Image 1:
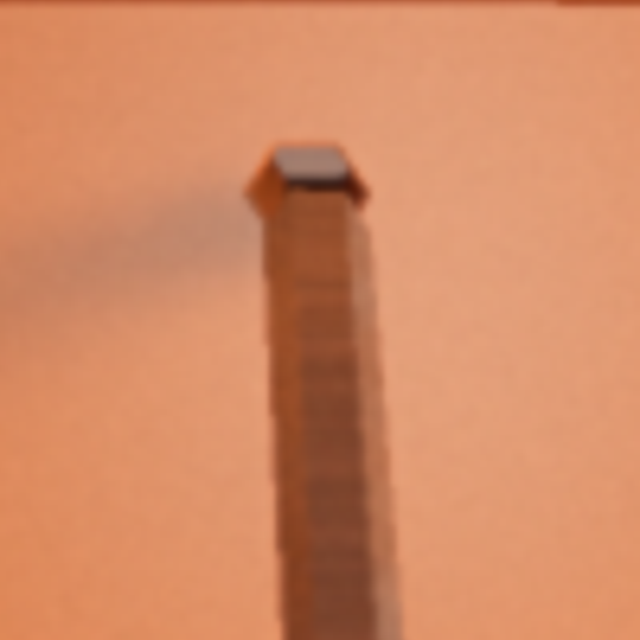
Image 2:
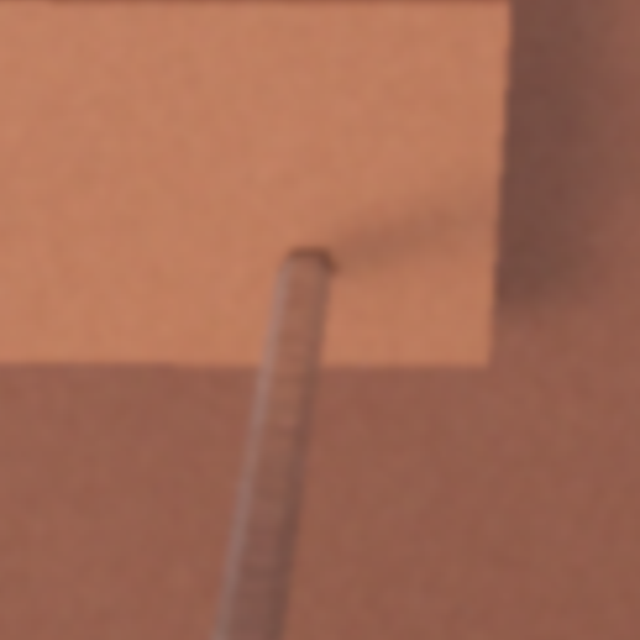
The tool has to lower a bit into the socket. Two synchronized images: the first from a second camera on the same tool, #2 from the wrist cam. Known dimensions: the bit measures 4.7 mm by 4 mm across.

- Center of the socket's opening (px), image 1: [307, 193]
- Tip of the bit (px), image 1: [316, 229]
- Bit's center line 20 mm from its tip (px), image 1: [332, 482]
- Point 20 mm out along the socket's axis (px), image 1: [285, 435]
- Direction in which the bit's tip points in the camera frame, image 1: [-0.07, -0.61, 0.79]
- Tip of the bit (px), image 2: [304, 277]
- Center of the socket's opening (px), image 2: [309, 272]
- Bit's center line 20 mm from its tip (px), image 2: [285, 402]
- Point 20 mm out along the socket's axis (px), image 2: [310, 399]
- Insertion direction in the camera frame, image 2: [0.01, -0.60, 0.80]
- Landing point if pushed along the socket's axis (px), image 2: [304, 265]
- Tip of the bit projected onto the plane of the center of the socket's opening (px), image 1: [318, 207]

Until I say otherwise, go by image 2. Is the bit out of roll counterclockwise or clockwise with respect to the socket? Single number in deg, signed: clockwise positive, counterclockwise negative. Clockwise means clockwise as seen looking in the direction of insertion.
3

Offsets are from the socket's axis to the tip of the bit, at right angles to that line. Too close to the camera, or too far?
Too close.

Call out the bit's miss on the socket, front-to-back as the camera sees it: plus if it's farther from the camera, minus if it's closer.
-1 mm

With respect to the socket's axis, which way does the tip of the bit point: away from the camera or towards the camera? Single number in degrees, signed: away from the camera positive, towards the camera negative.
1

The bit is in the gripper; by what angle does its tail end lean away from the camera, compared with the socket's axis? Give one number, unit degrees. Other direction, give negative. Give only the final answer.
-1

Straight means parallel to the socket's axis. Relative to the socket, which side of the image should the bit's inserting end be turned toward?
Left

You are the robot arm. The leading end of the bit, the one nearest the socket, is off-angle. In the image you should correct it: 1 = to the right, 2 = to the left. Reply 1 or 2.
2

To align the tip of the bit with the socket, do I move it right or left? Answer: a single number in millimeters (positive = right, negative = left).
0

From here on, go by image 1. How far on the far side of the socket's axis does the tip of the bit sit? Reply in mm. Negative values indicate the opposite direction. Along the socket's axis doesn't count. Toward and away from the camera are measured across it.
1
